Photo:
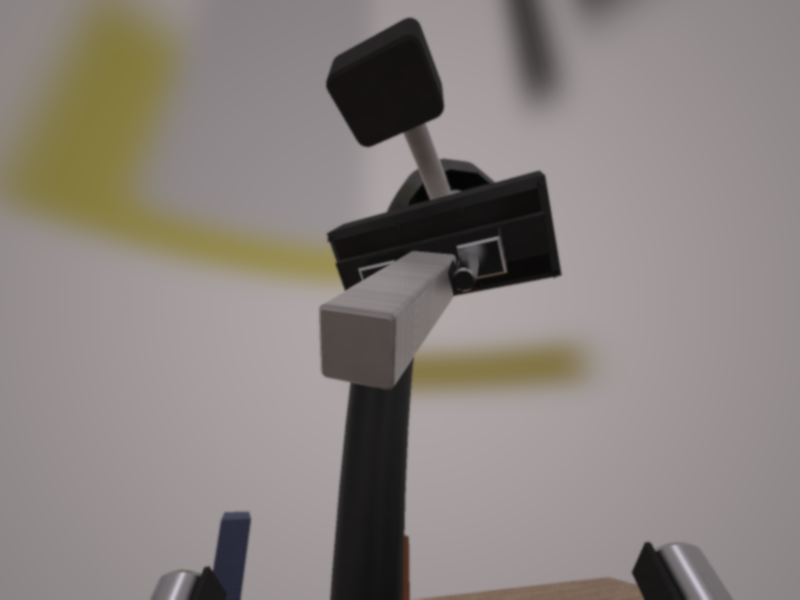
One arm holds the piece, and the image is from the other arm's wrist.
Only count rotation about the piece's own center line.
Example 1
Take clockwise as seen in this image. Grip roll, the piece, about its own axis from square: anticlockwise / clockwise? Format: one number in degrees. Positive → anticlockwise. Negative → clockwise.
-17
